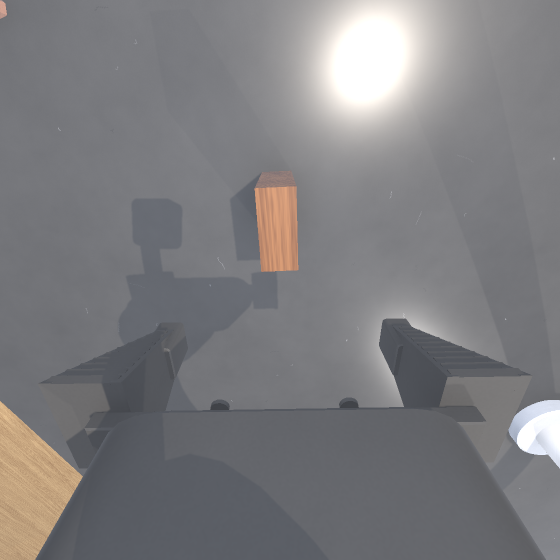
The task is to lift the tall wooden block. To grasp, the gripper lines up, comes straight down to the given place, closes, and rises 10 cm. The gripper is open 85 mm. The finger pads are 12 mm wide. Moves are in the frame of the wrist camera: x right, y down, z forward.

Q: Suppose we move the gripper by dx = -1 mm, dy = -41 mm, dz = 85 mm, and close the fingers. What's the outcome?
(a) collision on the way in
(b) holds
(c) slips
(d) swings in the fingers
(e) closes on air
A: e

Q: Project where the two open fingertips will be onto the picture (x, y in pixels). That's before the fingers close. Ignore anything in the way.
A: (221, 258) and (339, 255)
